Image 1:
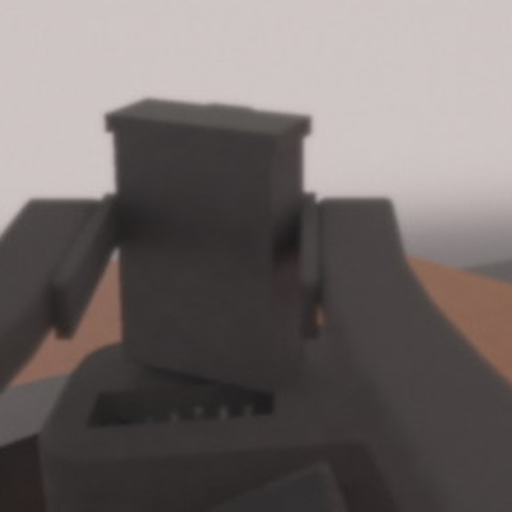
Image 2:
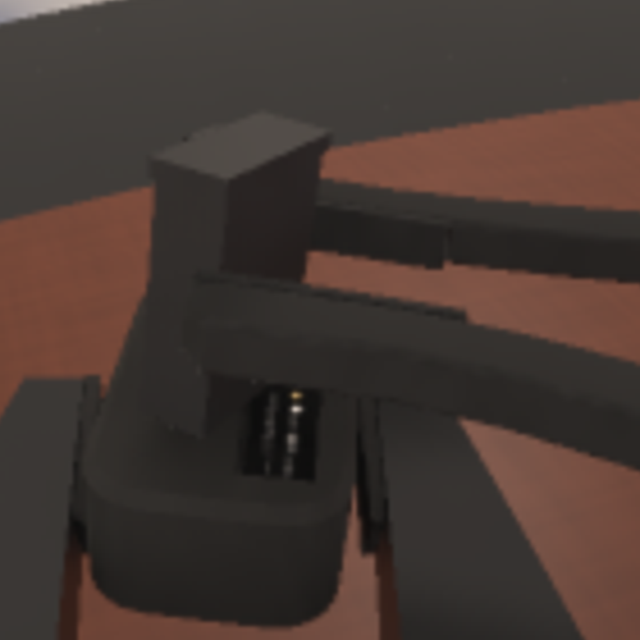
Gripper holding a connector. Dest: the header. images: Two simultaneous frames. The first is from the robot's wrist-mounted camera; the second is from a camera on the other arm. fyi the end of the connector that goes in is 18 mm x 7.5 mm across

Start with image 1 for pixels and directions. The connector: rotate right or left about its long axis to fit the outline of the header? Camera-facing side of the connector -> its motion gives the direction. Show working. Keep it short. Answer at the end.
Across its tip, its midline runs from (142, 346) to (290, 379)
Matched to the header, that would run from (128, 362) to (298, 362)
So it's rolled about 25° left
=> right
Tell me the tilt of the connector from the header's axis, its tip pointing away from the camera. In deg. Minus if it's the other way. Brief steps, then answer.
Tip at (213, 362)
20 mm back along its center line: (209, 181)
If it were straight, that would be at (194, 179)
The difference has a component of 3.0 px toward the camera
At about 2.36 px/mm, that's 3.0 / 2.36 = 1.3 mm
Its back end leans asin(1.3 / 20) = 4° that way, so its tip points away from the camera
=> 4
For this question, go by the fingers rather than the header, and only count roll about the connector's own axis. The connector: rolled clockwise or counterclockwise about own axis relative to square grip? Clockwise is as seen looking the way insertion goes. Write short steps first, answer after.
Across its tip, its midline runs from (142, 346) to (290, 379)
Square in the fingers, that would run from (128, 362) to (298, 362)
So it's rolled about 25° clockwise
=> clockwise
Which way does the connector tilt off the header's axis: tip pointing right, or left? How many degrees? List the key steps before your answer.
Tip at (213, 362)
20 mm back along its center line: (209, 181)
If it were straight, that would be at (194, 179)
The difference has a component of 13.9 px right
At about 9.83 px/mm, that's 13.9 / 9.83 = 1.4 mm
Its back end leans asin(1.4 / 20) = 4° that way, so its tip points left
=> 4° left
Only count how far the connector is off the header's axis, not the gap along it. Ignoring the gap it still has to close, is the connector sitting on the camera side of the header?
No
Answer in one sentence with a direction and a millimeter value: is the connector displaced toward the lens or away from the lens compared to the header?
It is displaced 6.4 mm away from the lens.
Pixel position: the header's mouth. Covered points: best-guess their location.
(183, 402)
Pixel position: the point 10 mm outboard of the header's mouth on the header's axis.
(172, 307)
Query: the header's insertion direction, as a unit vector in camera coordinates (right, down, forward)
[0.09, 0.98, 0.16]
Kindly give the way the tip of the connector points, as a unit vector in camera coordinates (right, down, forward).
[0.01, 0.98, 0.22]
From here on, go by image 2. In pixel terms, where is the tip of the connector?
(218, 389)
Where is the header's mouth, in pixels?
(281, 419)
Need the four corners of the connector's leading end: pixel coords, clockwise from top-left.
(139, 414), (232, 345), (291, 368), (202, 441)
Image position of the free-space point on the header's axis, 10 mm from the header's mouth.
(288, 337)
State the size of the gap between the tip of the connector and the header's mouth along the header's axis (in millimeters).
1.0
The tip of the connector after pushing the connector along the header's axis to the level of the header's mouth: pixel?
(218, 397)
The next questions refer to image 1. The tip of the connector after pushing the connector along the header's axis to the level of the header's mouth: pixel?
(214, 371)
